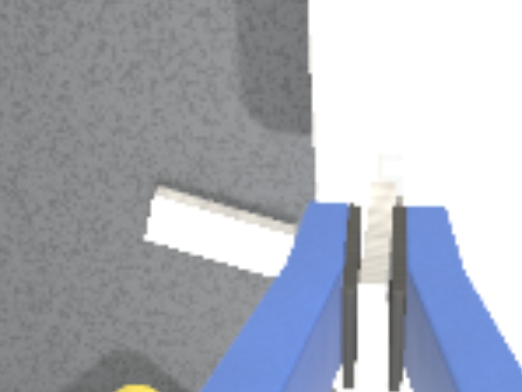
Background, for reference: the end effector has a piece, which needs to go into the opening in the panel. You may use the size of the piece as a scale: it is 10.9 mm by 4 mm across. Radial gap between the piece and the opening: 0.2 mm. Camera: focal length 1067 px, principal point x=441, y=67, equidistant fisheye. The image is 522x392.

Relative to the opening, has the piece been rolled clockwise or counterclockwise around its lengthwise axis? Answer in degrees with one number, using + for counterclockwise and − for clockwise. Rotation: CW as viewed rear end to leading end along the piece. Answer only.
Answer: -3
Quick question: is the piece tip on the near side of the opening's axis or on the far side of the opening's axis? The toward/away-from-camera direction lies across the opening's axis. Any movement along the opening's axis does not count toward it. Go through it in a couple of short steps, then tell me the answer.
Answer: Leading end at x=383, y=209, opening at x=392, y=181
Gap along the axis ≈ 19.4 mm
Pushed straight in, it lands at x=390, y=153
Its miss has a component of 27.0 px to the near side
Scale that way ≈ 4.76 px/mm
Offset = 27.0 / 4.76 = 5.7 mm
So: Near side
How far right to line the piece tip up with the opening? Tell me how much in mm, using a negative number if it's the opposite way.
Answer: 1.0
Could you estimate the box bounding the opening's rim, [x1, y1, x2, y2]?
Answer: [379, 153, 404, 207]
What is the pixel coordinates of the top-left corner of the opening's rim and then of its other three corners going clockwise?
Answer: x=379, y=153, x=403, y=154, x=404, y=207, x=380, y=207
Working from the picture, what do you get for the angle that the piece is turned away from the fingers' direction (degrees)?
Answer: 3°
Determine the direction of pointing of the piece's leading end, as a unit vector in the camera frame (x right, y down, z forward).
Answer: [0.01, -0.40, 0.92]
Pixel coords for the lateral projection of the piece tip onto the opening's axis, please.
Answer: x=385, y=238
